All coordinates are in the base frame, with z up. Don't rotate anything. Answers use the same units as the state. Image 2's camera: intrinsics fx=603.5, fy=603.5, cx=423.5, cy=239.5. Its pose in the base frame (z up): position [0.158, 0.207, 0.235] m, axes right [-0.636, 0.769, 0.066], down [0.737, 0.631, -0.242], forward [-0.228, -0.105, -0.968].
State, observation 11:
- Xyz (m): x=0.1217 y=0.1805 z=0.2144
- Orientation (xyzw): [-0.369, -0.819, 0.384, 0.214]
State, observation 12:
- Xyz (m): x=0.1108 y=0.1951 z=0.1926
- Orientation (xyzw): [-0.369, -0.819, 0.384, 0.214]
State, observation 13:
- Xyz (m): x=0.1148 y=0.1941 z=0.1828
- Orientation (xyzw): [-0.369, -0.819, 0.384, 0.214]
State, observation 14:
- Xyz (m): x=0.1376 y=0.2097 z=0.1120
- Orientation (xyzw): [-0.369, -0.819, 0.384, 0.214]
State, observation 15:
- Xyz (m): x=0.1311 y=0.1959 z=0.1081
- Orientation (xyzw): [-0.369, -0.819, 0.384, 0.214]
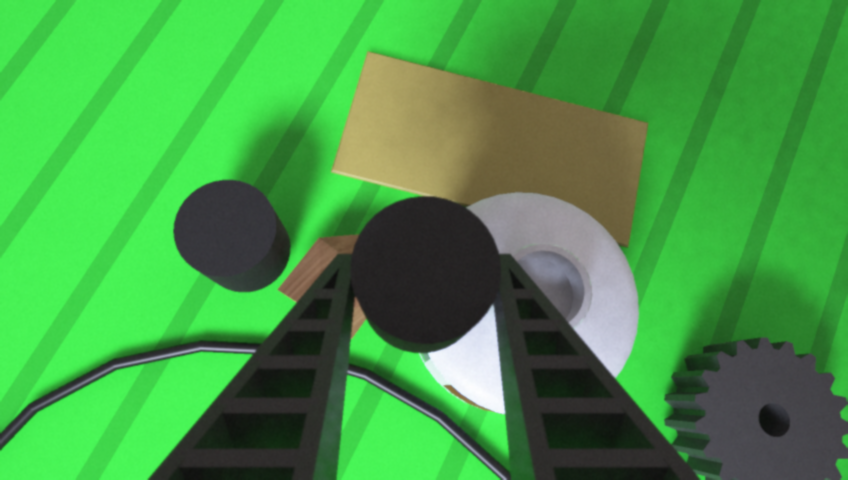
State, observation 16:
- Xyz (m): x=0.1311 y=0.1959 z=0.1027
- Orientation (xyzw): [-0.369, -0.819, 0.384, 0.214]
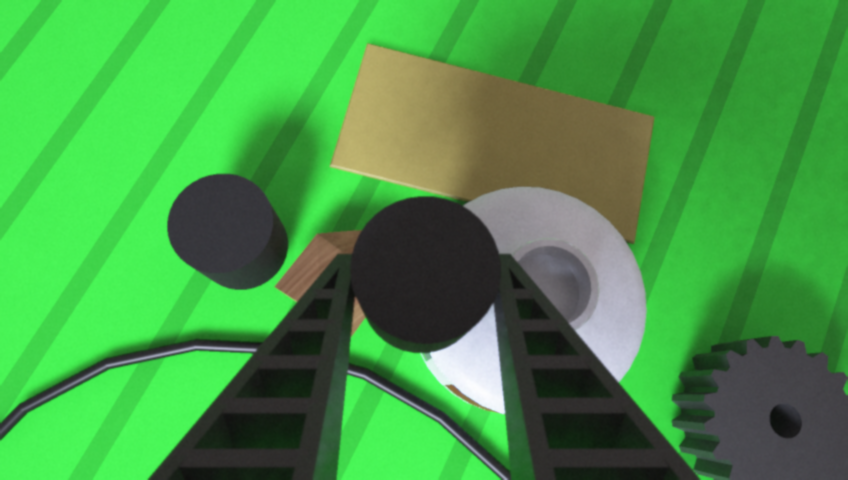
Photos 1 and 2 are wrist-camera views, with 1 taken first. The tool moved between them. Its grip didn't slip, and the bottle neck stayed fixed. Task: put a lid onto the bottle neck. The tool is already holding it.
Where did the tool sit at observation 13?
x=0.1148 y=0.1941 z=0.1828
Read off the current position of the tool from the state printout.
x=0.1311 y=0.1959 z=0.1027
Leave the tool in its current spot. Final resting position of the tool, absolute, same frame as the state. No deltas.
x=0.1311 y=0.1959 z=0.1027
